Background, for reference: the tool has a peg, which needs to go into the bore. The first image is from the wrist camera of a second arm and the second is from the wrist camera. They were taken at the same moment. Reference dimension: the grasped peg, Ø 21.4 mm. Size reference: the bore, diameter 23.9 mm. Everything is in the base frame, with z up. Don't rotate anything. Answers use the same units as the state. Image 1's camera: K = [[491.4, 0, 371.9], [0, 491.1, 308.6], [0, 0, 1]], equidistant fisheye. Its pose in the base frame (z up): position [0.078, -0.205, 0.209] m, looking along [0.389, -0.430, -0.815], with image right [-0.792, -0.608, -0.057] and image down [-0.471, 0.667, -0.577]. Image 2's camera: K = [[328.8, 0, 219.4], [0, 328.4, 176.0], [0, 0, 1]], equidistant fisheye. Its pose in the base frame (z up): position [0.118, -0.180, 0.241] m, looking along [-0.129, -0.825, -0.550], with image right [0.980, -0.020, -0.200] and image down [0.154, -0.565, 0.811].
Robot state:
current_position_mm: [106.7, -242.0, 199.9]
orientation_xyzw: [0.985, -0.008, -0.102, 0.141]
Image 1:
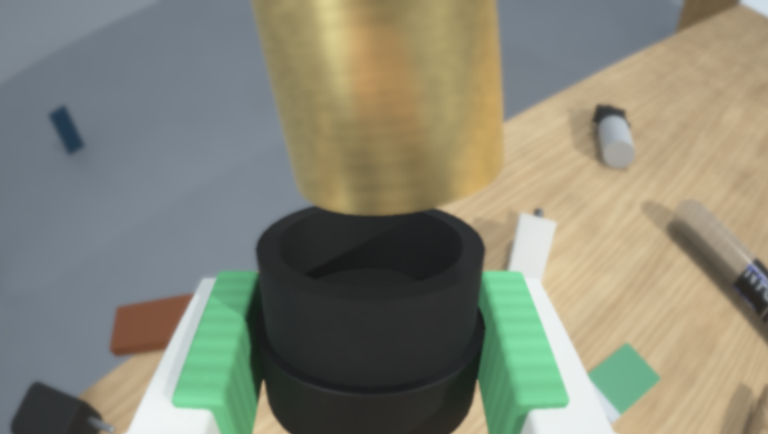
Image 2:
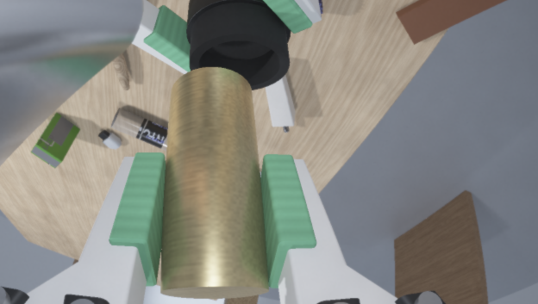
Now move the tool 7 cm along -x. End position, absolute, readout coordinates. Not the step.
[36.7, -242.0, 199.9]
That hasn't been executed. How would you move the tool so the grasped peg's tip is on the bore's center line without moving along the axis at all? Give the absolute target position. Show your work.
Now at [106.7, -242.0, 199.9]
Move by [7.3, -4.4, -2.9]
x: 106.7 + 7.3 = 114.0
y: -242.0 - 4.4 = -246.4
z: 199.9 - 2.9 = 197.0
Answer: [114.0, -246.4, 197.0]
